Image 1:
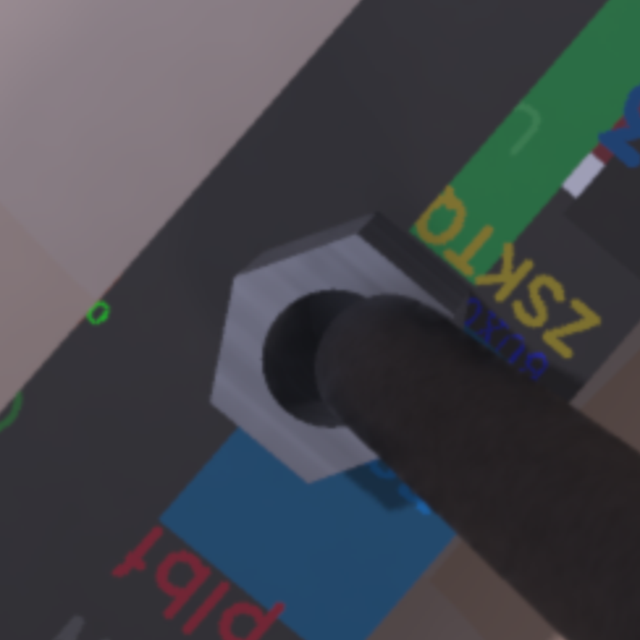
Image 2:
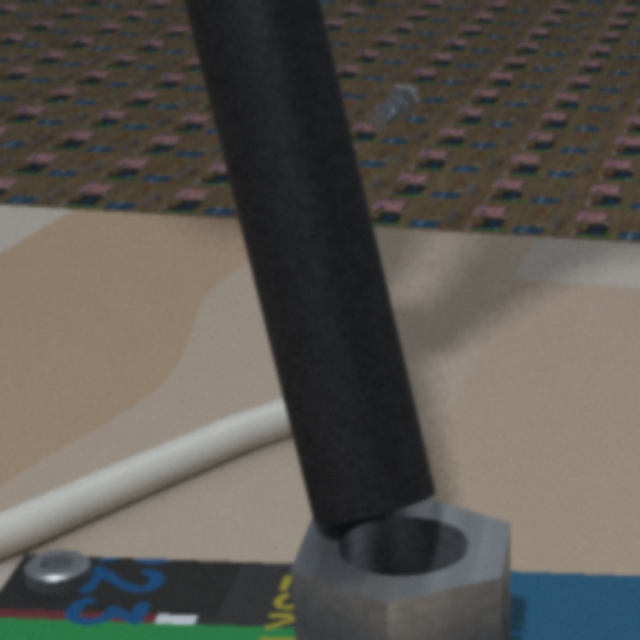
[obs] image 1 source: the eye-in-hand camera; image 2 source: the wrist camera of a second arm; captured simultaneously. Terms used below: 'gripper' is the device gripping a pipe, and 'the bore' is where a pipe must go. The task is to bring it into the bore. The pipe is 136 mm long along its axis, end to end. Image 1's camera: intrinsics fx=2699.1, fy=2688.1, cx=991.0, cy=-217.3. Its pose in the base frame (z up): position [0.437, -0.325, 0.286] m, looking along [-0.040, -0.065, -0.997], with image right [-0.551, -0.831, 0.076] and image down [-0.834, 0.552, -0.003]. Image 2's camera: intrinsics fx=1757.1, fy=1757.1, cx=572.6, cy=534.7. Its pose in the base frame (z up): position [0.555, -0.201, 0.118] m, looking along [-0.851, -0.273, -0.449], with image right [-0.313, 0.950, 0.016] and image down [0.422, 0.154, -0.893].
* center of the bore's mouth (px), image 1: (332, 358)
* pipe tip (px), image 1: (384, 362)
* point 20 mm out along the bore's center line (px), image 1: (291, 409)
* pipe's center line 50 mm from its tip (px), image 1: (535, 486)
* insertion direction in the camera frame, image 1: [-0.08, 0.00, 1.00]
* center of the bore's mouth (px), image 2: (403, 545)
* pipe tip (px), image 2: (374, 506)
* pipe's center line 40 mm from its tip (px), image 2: (274, 93)
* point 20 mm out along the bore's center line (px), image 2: (397, 349)
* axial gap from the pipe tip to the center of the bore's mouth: 2.3 mm
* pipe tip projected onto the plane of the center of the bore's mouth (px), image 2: (375, 527)
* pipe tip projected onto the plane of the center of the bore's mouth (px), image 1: (388, 357)

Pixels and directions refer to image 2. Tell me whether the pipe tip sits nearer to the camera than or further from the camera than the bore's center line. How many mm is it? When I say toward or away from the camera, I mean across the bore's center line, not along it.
further, 4.1 mm

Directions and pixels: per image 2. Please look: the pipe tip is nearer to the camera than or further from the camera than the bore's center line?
further

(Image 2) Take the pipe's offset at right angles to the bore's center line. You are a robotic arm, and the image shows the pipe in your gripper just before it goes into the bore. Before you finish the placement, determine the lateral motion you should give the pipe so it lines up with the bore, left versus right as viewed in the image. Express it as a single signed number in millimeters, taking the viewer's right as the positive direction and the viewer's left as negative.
+2.7 mm

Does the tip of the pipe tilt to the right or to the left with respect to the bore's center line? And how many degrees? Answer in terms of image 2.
right, 11°

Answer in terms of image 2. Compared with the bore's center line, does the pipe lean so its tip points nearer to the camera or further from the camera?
nearer

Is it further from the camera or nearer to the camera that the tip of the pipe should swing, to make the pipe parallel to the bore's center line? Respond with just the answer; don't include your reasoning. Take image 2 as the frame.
further
